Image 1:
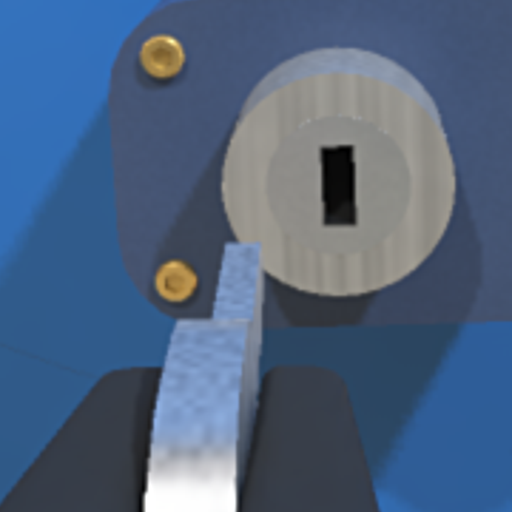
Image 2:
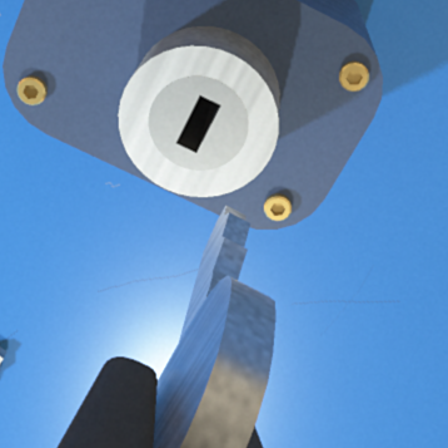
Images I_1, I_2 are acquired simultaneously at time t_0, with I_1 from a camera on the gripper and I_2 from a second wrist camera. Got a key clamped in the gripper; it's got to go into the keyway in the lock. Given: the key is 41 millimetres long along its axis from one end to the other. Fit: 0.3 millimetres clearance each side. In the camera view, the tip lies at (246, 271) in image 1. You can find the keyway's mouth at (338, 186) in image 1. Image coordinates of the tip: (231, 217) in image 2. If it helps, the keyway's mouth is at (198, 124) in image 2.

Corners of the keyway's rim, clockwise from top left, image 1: (320, 146), (354, 145), (356, 225), (323, 226)
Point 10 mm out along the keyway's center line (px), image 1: (337, 227)
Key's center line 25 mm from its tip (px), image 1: (221, 471)
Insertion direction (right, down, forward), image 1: [0.01, -0.17, 0.99]
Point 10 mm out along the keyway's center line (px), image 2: (188, 155)
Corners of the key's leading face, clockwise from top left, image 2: (226, 205), (246, 215), (237, 230), (217, 220)
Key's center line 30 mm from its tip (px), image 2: (187, 414)
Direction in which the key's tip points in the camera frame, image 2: [0.08, -0.35, 0.93]
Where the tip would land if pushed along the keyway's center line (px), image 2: (242, 148)
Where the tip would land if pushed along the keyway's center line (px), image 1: (265, 184)
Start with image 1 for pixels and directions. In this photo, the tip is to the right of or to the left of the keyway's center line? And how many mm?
Left, 6.4 mm
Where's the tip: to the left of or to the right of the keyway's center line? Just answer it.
Left
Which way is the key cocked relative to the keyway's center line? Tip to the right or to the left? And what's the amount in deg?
Left, 1.9 degrees
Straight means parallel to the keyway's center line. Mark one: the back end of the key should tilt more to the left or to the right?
left
